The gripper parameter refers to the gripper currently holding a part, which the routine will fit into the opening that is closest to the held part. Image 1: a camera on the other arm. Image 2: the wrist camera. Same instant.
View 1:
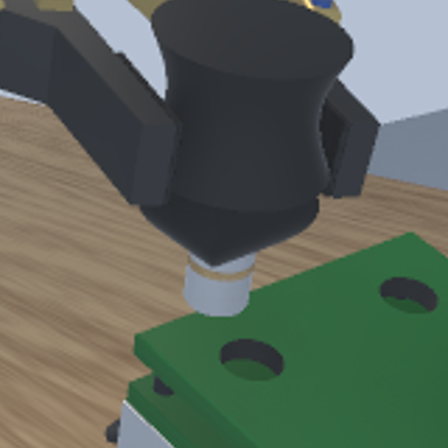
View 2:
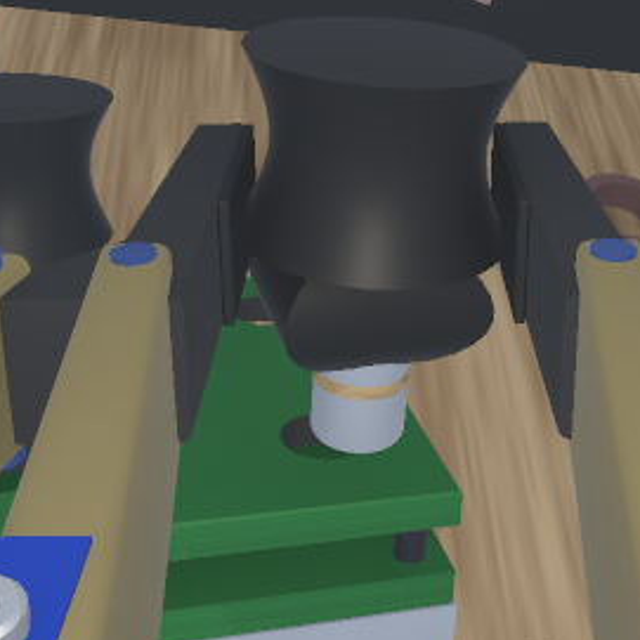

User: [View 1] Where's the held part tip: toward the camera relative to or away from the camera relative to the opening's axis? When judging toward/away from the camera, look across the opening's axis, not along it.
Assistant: away

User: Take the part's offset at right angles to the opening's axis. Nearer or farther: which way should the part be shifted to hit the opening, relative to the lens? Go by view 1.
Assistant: Nearer

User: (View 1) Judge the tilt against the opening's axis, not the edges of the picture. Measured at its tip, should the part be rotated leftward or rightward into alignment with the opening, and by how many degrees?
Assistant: Leftward, 2°

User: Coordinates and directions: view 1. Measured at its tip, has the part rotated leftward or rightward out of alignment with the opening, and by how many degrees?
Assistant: Rightward, 2°

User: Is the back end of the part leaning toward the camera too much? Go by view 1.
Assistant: No

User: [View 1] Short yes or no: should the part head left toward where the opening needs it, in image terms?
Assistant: No

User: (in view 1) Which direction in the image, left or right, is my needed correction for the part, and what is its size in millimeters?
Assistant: Right, 9.9 mm
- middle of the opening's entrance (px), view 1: (251, 359)
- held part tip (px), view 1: (215, 299)
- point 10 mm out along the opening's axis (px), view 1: (260, 321)
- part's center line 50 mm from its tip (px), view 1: (248, 68)
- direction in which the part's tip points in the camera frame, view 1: [-0.14, 0.73, 0.67]
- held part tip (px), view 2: (356, 427)
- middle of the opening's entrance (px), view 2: (324, 435)
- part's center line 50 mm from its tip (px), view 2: (381, 97)
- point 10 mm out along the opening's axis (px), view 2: (327, 377)
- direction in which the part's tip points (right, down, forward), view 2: [-0.07, 0.95, 0.32]
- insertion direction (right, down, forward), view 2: [-0.07, 0.96, 0.26]
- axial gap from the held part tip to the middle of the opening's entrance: 8.1 mm
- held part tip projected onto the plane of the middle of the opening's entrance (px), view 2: (353, 476)
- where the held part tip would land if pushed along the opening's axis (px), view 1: (210, 330)

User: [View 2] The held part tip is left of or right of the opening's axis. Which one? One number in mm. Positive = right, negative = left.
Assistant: +4.8

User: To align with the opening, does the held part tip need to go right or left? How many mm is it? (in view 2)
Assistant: left, 4.8 mm

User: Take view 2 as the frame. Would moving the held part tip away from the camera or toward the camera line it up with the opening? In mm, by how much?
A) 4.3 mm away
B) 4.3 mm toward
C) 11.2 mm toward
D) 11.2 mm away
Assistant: D

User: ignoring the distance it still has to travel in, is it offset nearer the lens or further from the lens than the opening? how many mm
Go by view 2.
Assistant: nearer the lens, 11.2 mm
